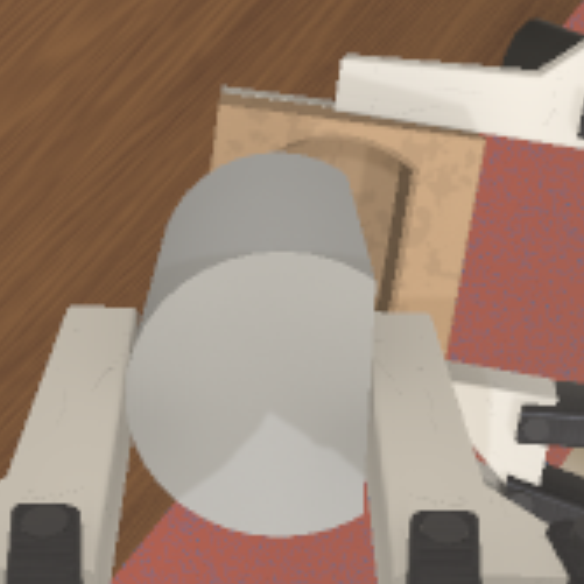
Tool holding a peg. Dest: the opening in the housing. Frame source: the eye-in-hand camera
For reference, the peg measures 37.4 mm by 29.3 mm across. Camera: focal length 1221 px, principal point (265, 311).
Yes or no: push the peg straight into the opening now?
No. Tilt the peg's rear end 3° toward the top of the picture, pivoting on its leading end. Turn it 6° clockwise, as seen from its rear end. Shift the peg 10.0 mm right and 0.9 mm toward the bottom of the picture. Then guide it straight in.
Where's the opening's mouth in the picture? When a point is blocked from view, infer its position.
(333, 253)
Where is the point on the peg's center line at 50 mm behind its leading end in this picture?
(280, 392)
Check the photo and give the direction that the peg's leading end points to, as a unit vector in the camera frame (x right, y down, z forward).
[0.00, -0.34, 0.94]
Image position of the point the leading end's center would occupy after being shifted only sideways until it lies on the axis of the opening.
(338, 272)
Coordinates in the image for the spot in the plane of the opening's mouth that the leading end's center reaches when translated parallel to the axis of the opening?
(275, 247)
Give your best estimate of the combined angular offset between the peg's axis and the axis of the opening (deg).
3°
